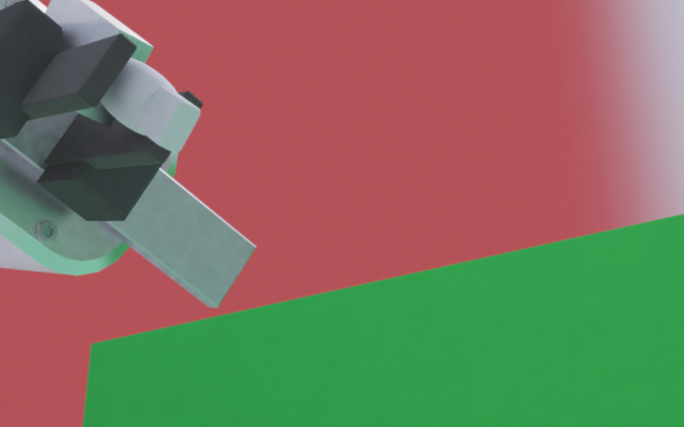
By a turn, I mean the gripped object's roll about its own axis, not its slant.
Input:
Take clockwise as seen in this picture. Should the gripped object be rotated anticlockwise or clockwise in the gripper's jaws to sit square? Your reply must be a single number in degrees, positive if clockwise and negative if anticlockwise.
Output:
13
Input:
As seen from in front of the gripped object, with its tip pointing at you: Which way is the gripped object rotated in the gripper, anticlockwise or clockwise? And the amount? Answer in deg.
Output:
13° anticlockwise
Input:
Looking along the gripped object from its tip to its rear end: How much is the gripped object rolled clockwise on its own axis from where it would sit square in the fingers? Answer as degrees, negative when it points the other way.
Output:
-13
